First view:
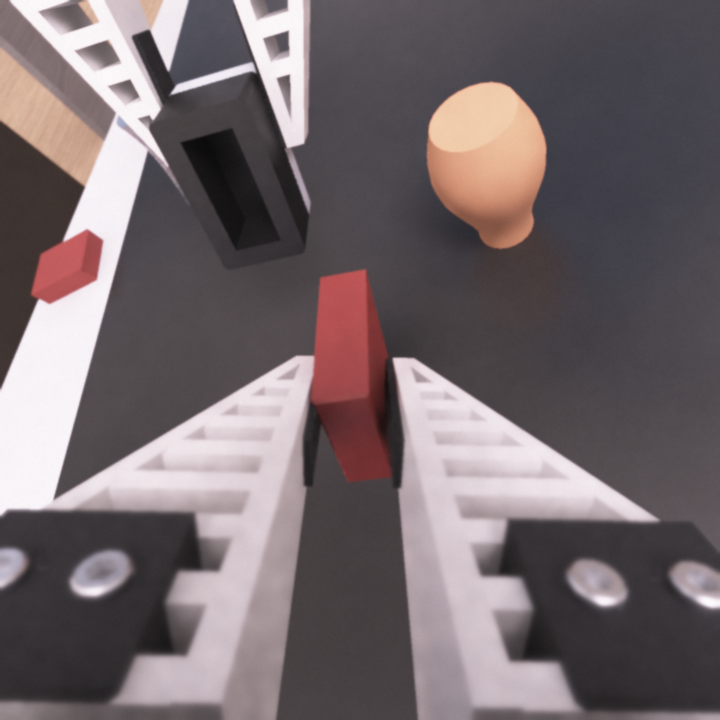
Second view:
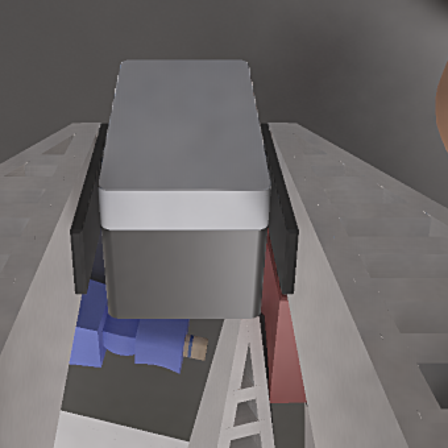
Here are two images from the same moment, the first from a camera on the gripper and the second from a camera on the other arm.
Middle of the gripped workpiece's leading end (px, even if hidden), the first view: [356, 318]
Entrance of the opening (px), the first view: [234, 195]
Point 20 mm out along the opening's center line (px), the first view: [219, 241]
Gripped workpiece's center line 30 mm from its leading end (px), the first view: [357, 424]
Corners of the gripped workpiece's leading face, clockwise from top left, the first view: [323, 277], [363, 270], [385, 353], [350, 359]
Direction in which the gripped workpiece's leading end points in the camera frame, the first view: [-0.01, -0.73, 0.69]
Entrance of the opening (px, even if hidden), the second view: [184, 231]
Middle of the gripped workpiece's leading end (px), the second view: [292, 255]
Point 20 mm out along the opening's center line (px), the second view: [184, 312]
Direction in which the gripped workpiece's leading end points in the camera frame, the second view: [0.00, -0.86, -0.52]
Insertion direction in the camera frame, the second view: [0.00, -0.85, -0.52]
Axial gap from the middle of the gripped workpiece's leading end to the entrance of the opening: 26.5 mm
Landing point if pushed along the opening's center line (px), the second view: [302, 158]
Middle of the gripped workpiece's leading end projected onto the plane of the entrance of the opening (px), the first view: [356, 252]
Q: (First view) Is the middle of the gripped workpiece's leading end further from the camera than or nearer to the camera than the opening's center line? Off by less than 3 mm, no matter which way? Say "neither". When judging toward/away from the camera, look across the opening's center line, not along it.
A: Further
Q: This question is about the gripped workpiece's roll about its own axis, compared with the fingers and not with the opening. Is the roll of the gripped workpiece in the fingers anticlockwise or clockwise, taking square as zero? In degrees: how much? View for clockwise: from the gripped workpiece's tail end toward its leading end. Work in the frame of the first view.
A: Anticlockwise, 13°
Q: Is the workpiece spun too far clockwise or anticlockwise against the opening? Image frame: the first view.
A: clockwise
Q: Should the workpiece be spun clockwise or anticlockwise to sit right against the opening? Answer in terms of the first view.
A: anticlockwise
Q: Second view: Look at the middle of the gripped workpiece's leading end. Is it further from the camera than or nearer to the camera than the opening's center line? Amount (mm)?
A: Further, 26.2 mm
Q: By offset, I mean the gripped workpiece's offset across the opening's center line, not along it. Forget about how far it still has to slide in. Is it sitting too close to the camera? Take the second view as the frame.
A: No
